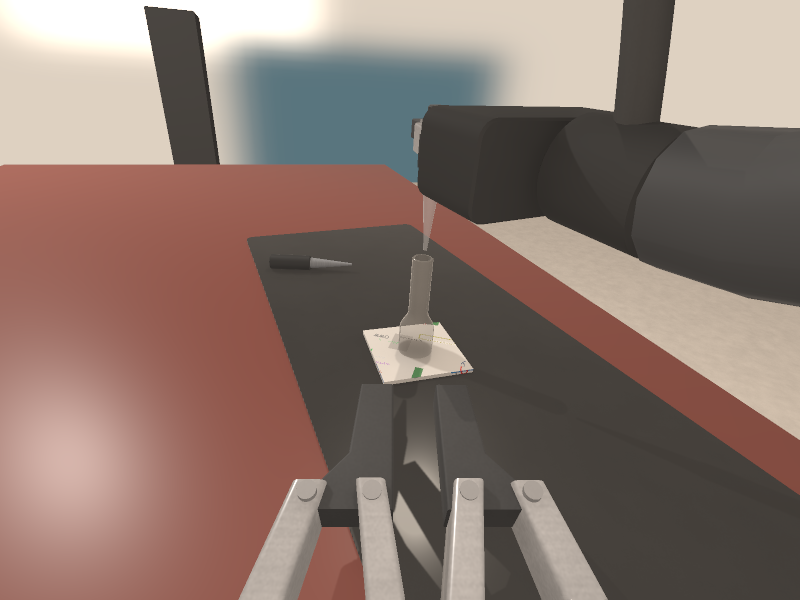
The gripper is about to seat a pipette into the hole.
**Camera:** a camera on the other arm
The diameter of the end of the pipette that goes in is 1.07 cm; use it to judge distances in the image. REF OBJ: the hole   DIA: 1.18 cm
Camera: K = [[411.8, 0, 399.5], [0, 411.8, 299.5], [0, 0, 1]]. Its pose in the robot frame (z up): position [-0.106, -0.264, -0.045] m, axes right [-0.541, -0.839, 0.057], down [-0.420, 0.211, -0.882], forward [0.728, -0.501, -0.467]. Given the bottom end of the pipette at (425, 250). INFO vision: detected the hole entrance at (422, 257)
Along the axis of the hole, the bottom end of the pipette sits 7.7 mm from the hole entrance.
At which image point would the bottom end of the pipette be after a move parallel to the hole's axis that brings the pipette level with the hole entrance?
(424, 260)
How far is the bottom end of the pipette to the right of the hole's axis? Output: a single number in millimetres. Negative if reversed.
1.1
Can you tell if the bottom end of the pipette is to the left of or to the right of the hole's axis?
Right
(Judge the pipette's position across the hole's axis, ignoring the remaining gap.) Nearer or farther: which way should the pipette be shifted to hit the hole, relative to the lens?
Farther
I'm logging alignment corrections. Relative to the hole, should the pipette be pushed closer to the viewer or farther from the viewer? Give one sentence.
It should be pushed farther from the viewer.
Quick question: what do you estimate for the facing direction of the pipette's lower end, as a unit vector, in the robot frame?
[0.03, -0.02, -1.00]
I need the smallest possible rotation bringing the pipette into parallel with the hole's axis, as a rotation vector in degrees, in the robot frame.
[1, 2, 0]
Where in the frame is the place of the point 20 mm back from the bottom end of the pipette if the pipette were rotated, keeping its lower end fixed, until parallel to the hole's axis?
(427, 222)
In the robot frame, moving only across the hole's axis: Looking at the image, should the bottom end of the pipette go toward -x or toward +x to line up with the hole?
+x
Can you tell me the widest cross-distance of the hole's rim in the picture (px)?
16 px
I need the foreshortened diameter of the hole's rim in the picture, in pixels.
6 px
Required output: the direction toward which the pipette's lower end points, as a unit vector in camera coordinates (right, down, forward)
[-0.05, 0.86, 0.50]
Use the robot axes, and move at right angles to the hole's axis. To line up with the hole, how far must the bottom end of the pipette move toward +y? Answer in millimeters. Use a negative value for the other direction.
-1.7
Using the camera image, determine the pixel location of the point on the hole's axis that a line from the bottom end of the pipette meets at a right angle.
(423, 247)
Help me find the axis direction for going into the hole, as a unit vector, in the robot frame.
[0.00, 0.00, -1.00]
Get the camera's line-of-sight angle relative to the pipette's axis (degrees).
67°
